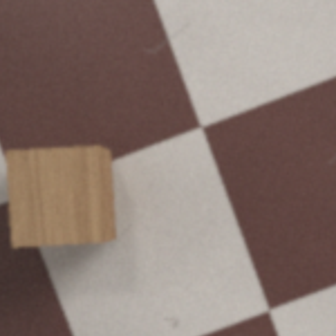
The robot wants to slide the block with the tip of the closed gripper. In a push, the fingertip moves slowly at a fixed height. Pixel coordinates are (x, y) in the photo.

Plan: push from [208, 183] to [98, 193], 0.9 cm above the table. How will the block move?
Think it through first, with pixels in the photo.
In the photo, it goes mostly left.
The center of mass is at [63, 197].
The push's line passes through the center of mass.
Pushing left, through the center of mass, slides it with almost no turn.
Answer: It slides along with almost no turn.
